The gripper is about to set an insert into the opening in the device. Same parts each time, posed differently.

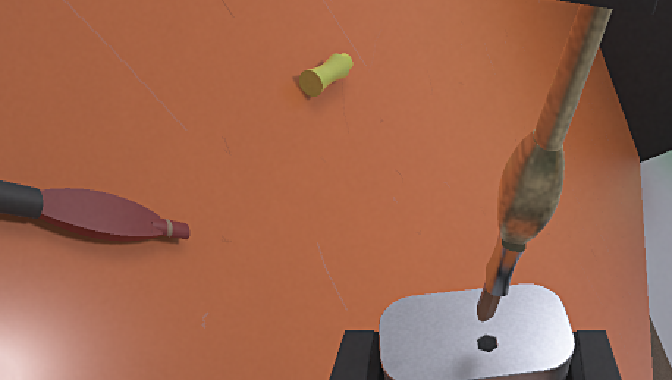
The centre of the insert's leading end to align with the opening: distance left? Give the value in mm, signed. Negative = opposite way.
-1
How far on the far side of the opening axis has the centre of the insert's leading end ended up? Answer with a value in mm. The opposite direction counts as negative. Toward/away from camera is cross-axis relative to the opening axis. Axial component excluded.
+1
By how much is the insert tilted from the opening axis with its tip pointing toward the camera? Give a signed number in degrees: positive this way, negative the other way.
+3
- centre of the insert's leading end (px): (482, 318)
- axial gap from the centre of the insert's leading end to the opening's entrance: 7 mm

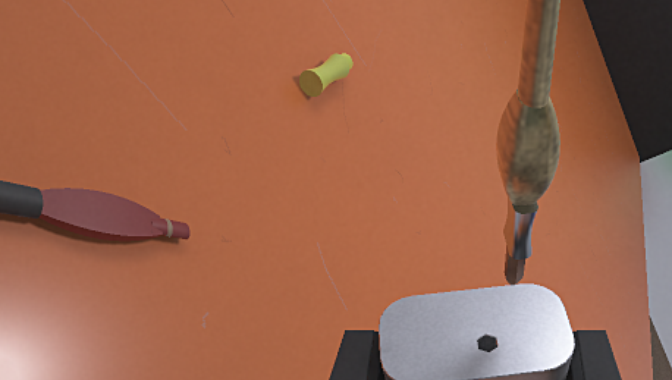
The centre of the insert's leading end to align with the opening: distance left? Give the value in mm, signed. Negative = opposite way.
+4
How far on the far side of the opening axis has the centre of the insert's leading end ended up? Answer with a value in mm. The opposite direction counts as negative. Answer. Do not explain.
+8
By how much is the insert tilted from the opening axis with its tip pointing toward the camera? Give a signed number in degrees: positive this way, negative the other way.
-2
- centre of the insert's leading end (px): (512, 282)
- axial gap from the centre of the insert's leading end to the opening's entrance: 10 mm

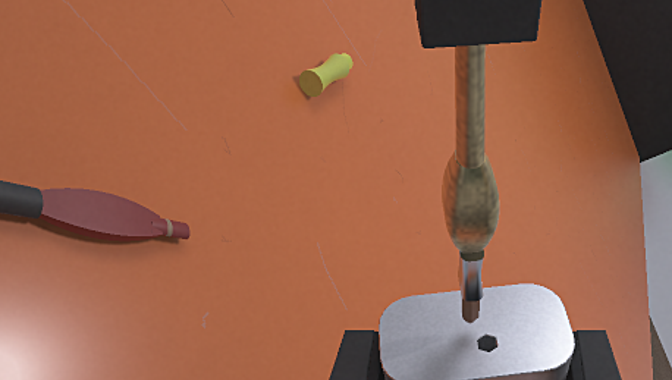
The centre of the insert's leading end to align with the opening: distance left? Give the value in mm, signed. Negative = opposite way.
-3
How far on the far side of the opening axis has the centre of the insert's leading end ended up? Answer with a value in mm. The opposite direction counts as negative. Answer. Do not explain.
+4
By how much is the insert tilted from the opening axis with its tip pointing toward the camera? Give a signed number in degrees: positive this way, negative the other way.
-1
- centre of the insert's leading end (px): (470, 320)
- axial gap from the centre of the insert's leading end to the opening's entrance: 3 mm

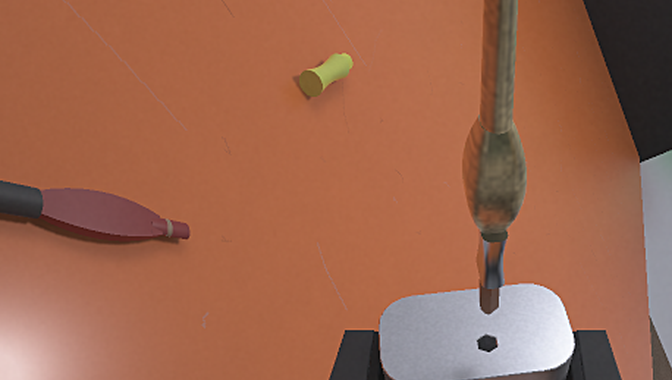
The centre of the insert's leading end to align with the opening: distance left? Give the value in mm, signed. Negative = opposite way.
0
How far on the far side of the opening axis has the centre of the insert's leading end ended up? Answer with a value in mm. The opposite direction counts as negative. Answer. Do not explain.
0
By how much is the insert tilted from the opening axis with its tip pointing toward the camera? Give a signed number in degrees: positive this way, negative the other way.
0
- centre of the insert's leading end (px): (488, 311)
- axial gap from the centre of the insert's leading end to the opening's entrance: 10 mm

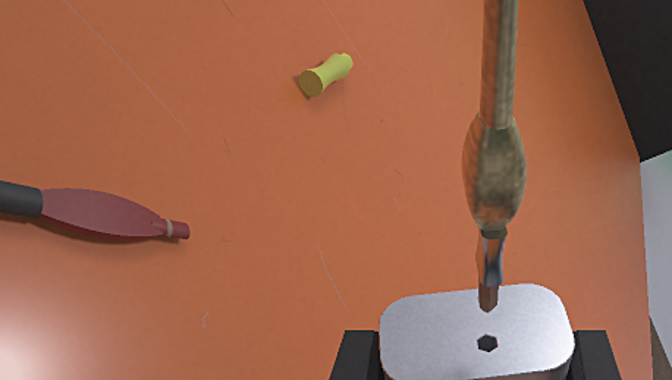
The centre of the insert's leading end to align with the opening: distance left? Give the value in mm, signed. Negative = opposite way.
0
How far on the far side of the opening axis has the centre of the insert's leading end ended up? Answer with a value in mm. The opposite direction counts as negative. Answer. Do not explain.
0
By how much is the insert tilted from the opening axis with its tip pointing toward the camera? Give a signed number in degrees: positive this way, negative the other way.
0
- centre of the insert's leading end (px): (487, 309)
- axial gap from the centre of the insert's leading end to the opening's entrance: 11 mm

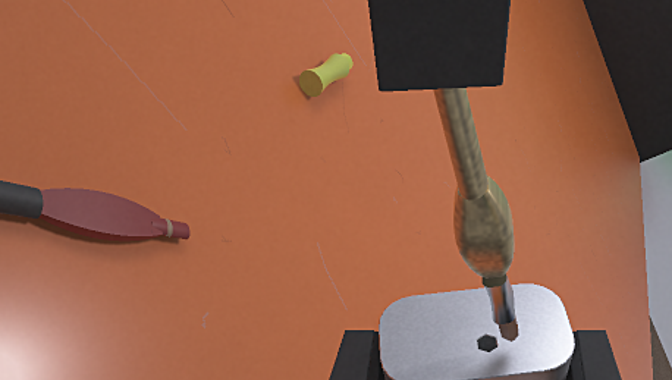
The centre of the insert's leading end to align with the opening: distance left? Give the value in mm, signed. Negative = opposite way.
+5
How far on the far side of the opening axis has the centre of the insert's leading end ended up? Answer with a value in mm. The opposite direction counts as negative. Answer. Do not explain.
-1
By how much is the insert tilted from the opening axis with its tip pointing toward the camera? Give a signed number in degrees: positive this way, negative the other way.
-4
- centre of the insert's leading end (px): (511, 338)
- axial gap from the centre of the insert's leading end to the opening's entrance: 3 mm

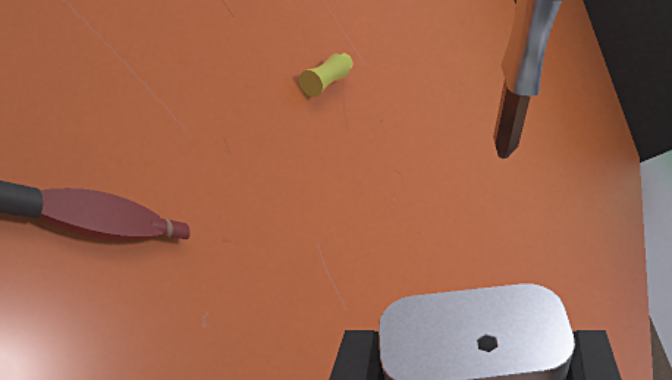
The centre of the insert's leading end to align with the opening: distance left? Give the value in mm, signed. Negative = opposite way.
+1
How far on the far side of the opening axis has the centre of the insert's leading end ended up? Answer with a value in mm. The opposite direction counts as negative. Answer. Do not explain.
+3
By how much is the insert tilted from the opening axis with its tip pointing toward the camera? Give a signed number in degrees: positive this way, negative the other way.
+2
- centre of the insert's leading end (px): (502, 155)
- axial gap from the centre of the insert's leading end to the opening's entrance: 42 mm

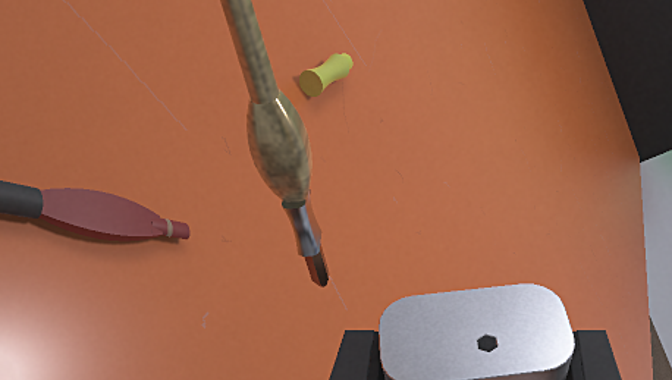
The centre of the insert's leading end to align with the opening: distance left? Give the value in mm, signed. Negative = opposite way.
-31
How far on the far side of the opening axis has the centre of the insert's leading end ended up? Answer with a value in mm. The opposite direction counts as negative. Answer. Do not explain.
+17
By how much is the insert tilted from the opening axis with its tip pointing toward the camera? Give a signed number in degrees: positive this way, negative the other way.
+4
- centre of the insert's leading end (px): (323, 284)
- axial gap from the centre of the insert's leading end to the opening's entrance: 6 mm
